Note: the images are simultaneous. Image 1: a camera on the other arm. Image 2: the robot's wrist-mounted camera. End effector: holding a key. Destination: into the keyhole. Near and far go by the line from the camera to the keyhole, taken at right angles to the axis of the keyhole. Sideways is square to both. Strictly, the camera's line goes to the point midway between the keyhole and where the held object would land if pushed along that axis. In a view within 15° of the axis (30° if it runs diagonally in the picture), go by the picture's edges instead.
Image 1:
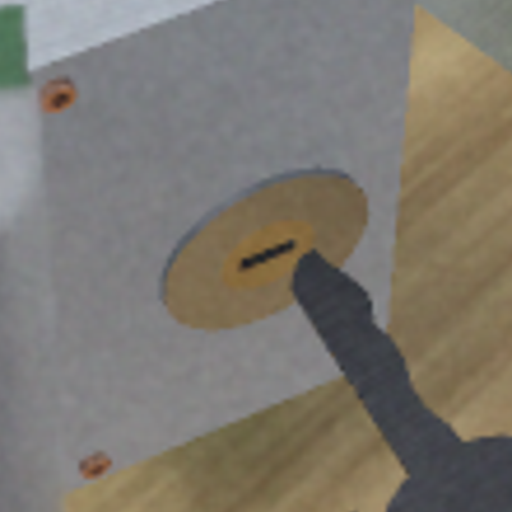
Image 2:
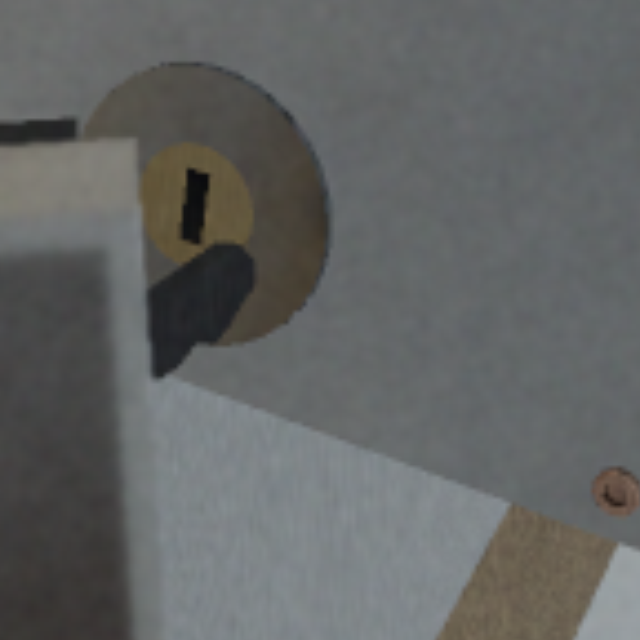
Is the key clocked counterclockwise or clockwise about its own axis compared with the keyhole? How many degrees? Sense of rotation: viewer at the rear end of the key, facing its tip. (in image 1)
11° counterclockwise
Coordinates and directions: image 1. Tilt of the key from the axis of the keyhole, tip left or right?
left
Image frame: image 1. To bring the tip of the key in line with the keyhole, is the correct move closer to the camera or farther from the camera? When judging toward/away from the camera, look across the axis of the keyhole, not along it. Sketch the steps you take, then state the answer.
Image 1: tip at [307, 258], keyhole at [267, 254]
Image 2: tip at [244, 271], keyhole at [194, 206]
Let g be the gap along the axis, d the offset away from image 1's camera, and s the offset to the right in image 1
s ≈ 4.3 mm
In image 1 it looks 3.0 mm out along the axis: 0.87 g + 0.5 d = 3.0
In image 2 it looks -1.3 mm out along the axis: 0.56 g + 0.76 d + 0.33 s = -1.3
Solving: g = 9.5 mm, d = -10.6 mm
Final answer: farther
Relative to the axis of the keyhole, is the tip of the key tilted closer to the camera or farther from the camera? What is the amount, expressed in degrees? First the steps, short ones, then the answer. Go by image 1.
If it were straight, the key would be seen about 61° from end-on
It's seen about 60° from end-on
Its rear end leans 61 - 60 = 1° closer to the camera, so its tip points farther from the camera
Final answer: 1° farther
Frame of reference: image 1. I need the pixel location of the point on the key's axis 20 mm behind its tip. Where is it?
[385, 378]
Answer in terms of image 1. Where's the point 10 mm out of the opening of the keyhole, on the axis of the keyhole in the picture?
[301, 312]
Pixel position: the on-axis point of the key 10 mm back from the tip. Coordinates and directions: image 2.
[198, 306]
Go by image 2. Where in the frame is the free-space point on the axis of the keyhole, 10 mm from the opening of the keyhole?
[146, 233]
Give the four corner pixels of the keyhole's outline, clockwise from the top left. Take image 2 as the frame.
[187, 167], [210, 174], [201, 246], [179, 239]
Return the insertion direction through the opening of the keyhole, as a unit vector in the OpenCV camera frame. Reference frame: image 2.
[0.49, -0.17, 0.86]
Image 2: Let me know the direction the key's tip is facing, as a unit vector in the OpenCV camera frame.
[0.47, -0.19, 0.86]
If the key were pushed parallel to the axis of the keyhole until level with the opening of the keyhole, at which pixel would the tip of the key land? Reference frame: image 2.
[286, 244]
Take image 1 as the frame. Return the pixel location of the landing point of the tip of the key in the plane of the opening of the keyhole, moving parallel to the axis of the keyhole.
[274, 203]
